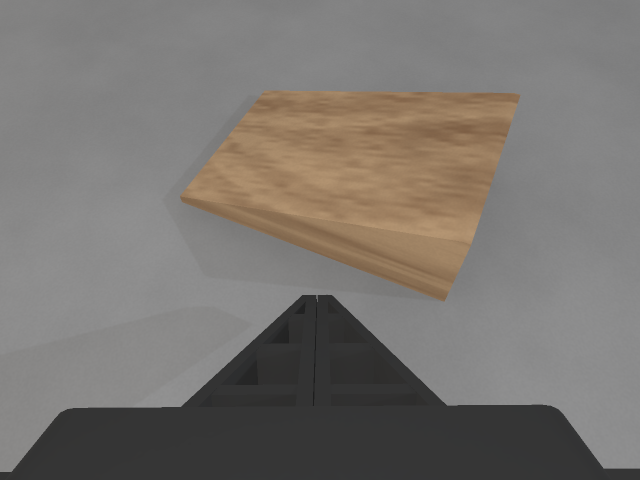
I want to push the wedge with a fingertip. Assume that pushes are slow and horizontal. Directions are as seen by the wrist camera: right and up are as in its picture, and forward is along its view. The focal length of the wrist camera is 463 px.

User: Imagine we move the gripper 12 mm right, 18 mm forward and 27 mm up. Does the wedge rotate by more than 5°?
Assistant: No

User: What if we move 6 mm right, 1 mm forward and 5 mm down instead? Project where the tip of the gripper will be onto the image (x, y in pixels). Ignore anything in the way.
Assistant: (339, 326)

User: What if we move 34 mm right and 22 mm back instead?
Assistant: (479, 321)
